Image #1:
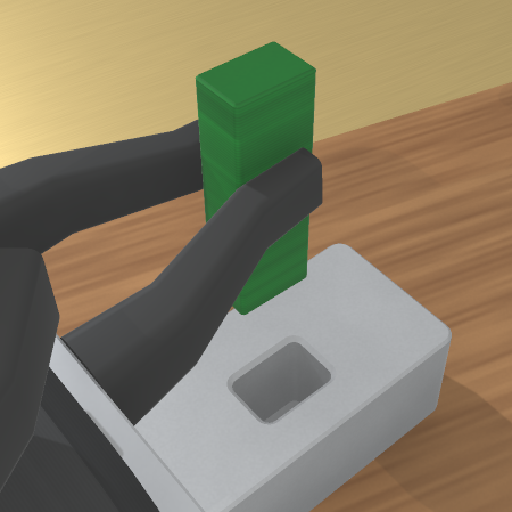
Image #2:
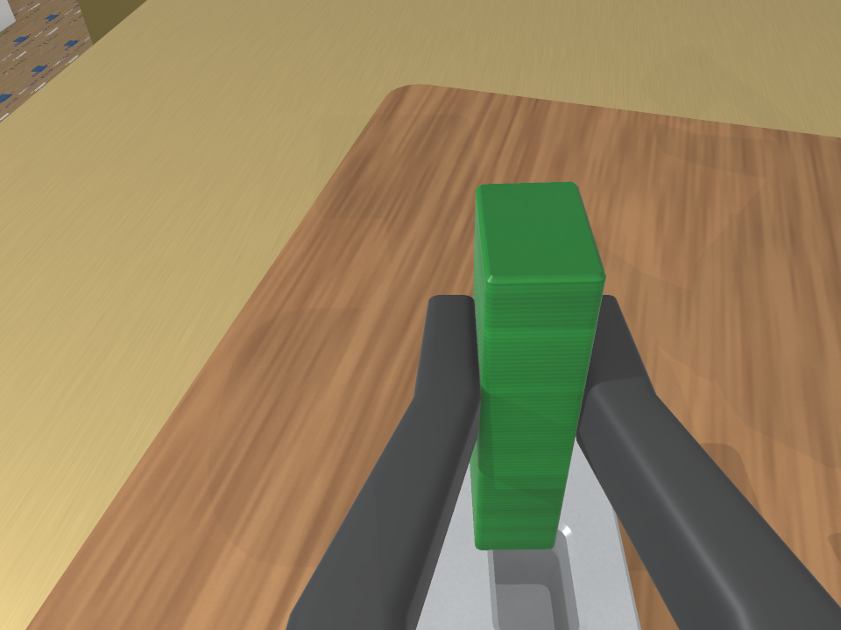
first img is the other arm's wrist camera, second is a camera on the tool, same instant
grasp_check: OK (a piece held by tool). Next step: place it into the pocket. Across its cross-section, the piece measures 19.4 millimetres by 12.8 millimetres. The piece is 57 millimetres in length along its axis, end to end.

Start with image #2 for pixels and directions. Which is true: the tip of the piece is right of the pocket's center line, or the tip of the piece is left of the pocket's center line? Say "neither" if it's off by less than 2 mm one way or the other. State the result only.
left
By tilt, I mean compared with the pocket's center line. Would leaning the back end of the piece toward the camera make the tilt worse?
No
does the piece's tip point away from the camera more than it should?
no
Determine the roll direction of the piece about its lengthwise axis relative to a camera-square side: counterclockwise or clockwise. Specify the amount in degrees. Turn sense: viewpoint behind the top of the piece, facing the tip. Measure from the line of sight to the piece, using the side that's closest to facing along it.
10.1° counterclockwise
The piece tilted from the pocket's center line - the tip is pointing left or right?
right
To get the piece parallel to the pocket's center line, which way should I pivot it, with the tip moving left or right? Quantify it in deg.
1.9° left
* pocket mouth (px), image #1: (281,378)
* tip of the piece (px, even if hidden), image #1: (258,281)
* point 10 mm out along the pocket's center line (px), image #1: (281,355)
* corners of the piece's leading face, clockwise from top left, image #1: (212,285), (273,250), (305,277), (243,315)
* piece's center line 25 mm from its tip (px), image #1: (257,200)
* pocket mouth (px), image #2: (534,577)
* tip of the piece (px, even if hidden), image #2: (509,498)
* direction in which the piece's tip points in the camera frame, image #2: [0.03, 0.74, 0.67]
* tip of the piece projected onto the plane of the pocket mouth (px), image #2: (497,577)
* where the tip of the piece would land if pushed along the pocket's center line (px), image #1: (263,359)
